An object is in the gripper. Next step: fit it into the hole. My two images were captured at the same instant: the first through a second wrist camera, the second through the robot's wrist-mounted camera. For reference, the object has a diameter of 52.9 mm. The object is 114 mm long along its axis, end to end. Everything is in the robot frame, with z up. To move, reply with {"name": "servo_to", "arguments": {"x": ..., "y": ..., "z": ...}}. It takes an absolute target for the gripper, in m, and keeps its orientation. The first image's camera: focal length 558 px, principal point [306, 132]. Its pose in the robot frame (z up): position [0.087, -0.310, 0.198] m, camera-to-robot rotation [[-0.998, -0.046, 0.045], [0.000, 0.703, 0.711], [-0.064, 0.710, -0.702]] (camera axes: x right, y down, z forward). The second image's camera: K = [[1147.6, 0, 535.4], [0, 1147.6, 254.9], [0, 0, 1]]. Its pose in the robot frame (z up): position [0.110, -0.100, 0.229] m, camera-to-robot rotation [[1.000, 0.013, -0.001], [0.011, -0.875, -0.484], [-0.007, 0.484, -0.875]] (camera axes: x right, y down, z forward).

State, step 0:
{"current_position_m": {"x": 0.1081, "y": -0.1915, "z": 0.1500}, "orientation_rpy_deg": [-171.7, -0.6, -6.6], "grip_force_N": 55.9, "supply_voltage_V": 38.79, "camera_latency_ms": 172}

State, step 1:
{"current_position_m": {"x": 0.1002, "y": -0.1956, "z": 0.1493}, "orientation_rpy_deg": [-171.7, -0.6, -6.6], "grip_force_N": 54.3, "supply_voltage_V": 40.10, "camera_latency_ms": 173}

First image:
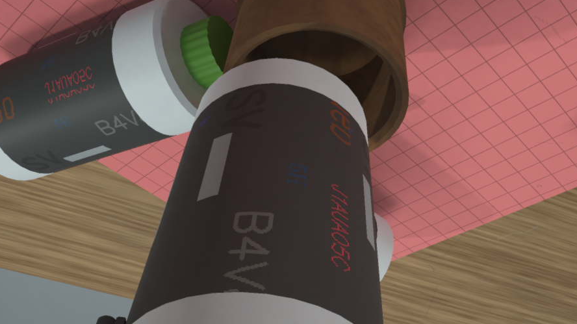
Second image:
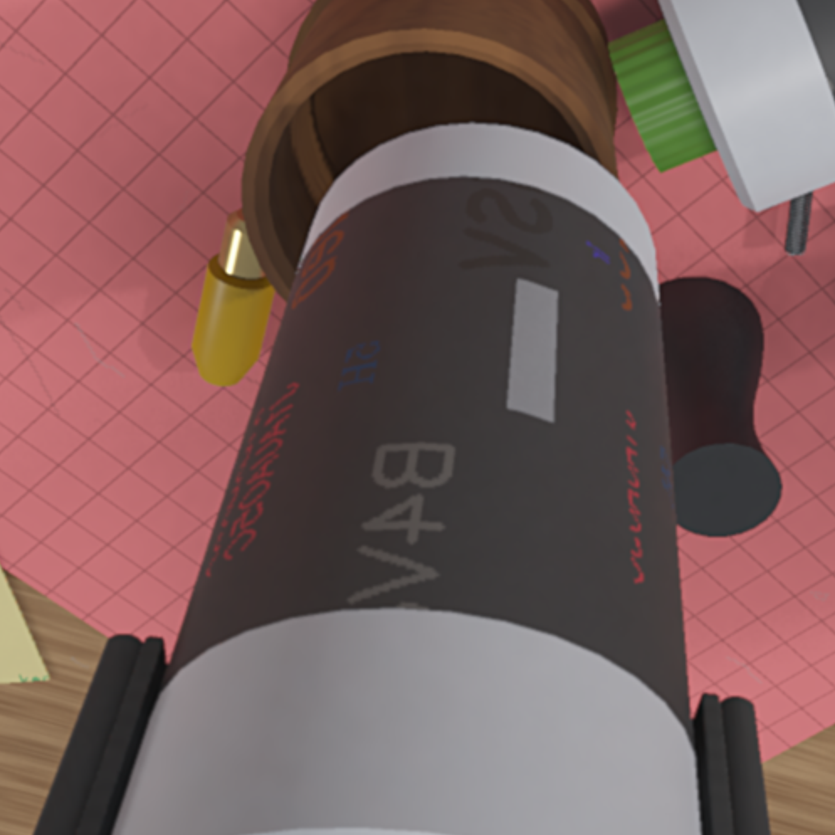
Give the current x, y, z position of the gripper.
{"x": 0.1002, "y": -0.1956, "z": 0.1493}
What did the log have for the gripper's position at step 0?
{"x": 0.1081, "y": -0.1915, "z": 0.1500}
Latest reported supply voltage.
40.10 V
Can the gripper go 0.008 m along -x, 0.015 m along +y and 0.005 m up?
{"name": "servo_to", "arguments": {"x": 0.0922, "y": -0.1806, "z": 0.1543}}
